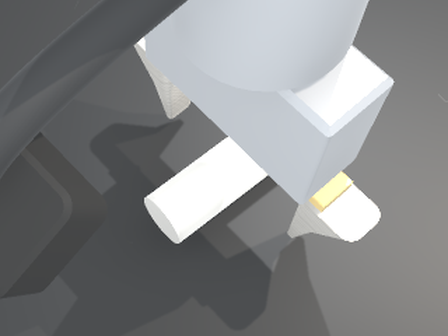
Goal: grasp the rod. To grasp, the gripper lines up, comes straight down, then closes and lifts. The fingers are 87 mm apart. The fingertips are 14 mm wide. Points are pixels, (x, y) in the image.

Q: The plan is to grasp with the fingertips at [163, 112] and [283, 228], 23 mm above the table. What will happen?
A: It slips out of the fingers as they lift.
